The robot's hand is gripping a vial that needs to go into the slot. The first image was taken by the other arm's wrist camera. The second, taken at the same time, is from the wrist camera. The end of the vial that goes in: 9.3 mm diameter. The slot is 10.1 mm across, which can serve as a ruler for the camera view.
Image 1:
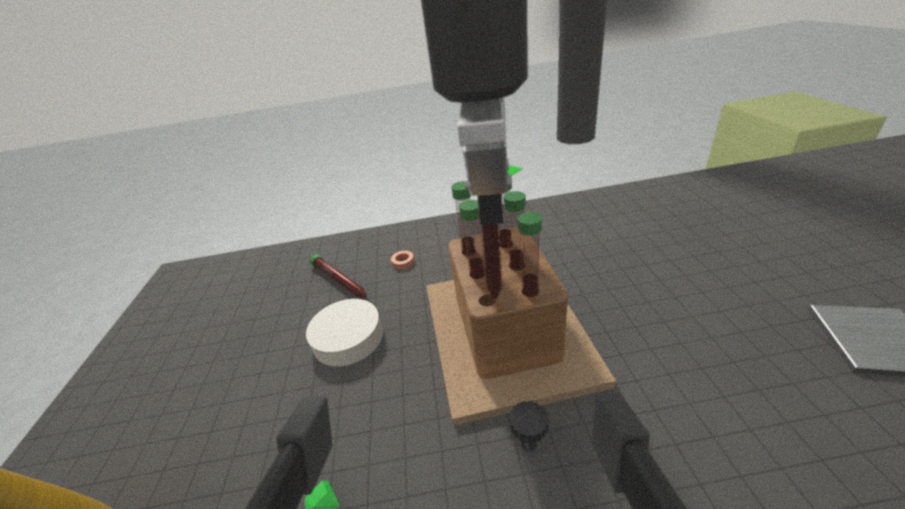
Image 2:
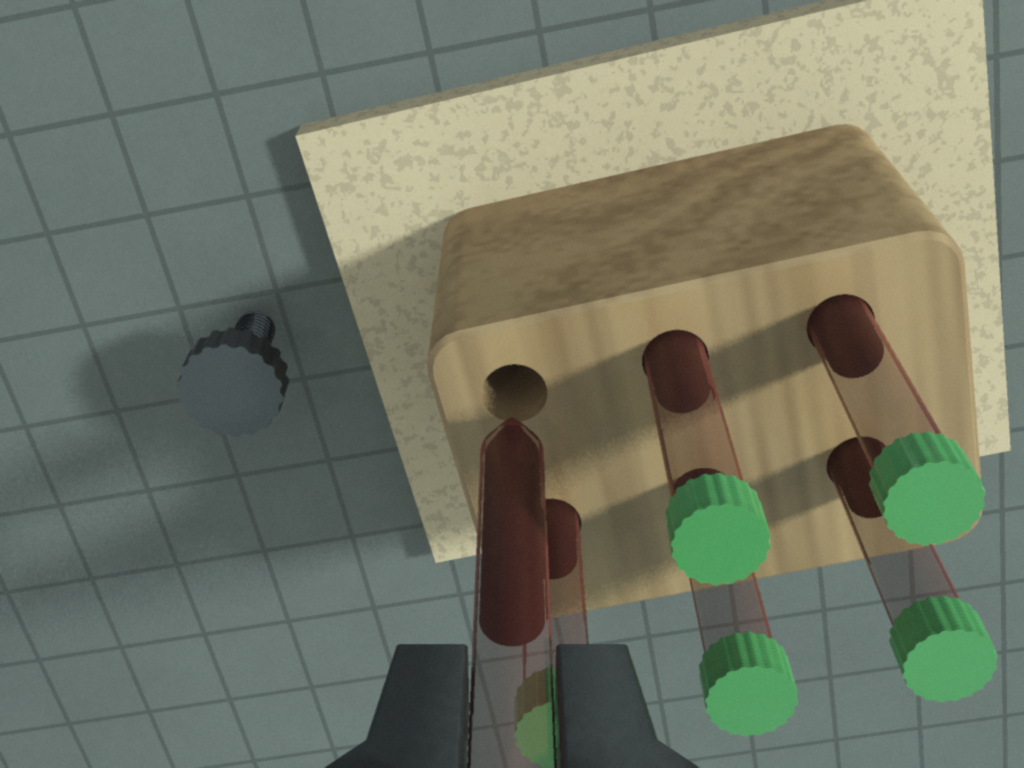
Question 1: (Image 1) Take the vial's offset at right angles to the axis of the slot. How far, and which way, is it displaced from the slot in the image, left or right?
4.5 mm right
